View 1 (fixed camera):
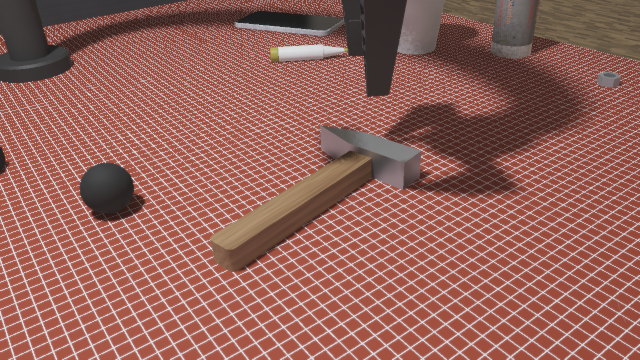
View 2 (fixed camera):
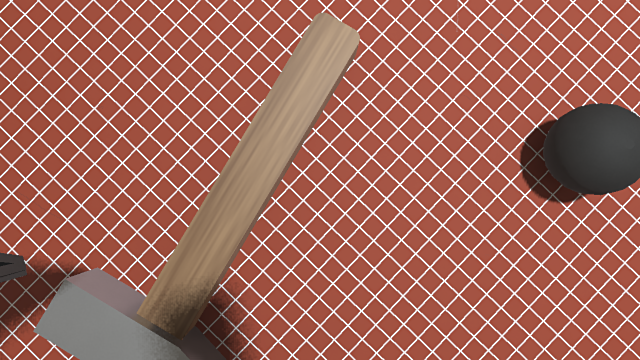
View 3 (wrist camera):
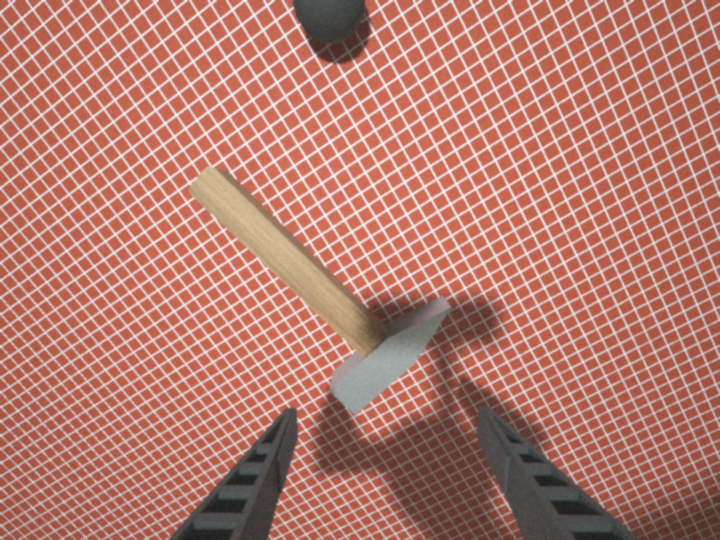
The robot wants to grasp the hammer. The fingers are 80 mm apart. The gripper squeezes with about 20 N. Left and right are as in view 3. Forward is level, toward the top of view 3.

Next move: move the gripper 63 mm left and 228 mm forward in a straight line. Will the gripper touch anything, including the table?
No
